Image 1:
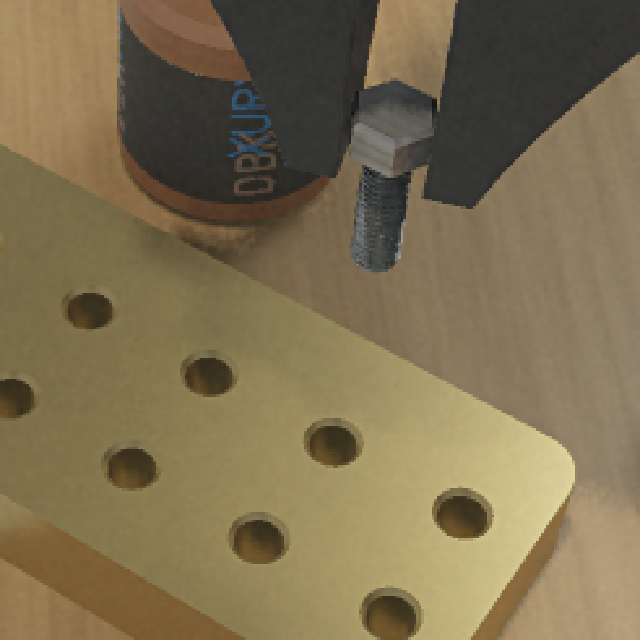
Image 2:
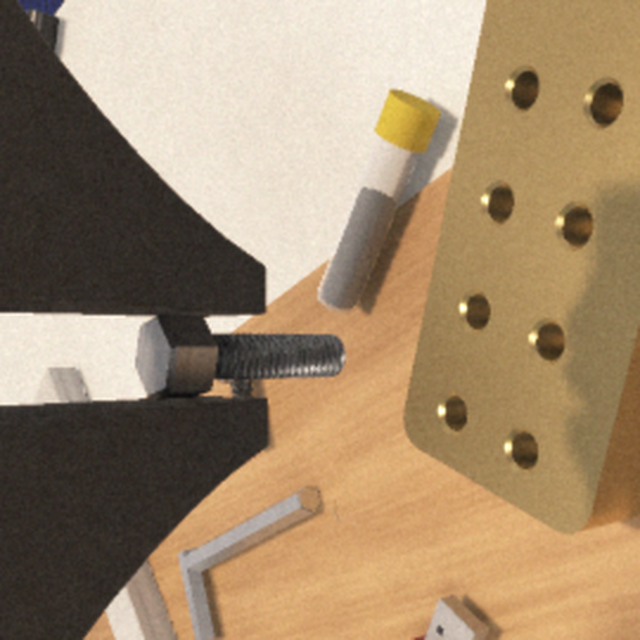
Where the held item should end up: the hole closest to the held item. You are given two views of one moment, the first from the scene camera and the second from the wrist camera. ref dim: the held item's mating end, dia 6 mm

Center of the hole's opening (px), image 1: (333, 441)
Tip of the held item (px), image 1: (374, 255)
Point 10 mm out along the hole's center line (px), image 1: (339, 397)
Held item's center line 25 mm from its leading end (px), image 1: (395, 109)
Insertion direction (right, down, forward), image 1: [-0.05, 0.62, 0.78]
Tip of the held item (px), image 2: (333, 355)
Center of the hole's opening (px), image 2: (547, 341)
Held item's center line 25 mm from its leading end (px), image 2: (152, 357)
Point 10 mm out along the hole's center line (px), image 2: (506, 341)
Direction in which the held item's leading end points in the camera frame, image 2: [0.66, -0.02, 0.75]
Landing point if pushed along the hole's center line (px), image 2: (538, 353)
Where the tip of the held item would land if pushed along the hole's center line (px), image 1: (344, 457)
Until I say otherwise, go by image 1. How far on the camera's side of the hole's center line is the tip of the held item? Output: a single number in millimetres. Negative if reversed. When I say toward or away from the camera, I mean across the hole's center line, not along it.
2
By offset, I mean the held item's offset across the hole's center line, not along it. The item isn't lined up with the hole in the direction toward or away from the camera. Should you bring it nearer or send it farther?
Farther
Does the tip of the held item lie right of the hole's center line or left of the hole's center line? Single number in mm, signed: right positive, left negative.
2
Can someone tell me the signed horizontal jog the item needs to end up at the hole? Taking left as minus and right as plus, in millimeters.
-2 mm
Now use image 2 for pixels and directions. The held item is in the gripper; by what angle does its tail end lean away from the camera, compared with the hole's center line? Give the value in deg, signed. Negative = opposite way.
0
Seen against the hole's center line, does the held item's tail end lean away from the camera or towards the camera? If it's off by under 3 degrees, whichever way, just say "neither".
neither
